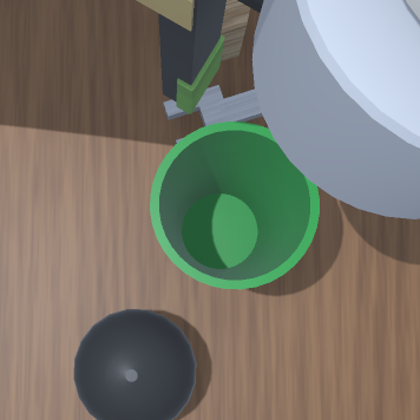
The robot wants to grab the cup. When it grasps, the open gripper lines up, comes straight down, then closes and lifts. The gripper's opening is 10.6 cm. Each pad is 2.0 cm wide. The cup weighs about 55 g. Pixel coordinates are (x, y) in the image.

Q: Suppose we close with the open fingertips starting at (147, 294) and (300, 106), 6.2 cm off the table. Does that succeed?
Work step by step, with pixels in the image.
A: Way in: clear.
The fingers overlap it by 3.4 cm from their tips.
Width at the pads: 6.4 cm
Once gripped, the pads press on it about 5° from head-on.
Weight: about 55 g
Center of mass: (225, 220), 0.6 cm horizontally from the middle of where it's gripped
The pads can hold that.
Answer: Yes
